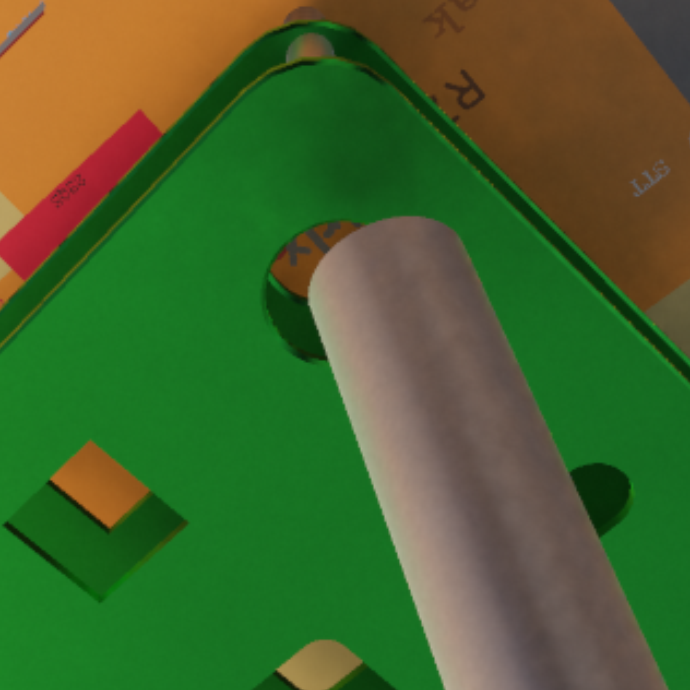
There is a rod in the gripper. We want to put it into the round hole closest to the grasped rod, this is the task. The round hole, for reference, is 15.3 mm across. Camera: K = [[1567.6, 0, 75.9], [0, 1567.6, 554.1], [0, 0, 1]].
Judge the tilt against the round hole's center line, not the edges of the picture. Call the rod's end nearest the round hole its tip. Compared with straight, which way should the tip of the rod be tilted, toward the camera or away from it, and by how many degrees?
Away from the camera, 23°
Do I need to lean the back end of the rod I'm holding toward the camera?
Yes.
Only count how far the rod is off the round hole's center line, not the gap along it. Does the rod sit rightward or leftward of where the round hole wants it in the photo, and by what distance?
Rightward, 5 mm
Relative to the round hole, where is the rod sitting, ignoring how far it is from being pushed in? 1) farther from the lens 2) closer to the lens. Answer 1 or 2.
2
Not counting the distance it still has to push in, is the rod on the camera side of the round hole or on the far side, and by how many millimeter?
On the camera side, 8 mm.
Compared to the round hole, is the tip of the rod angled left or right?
Left.
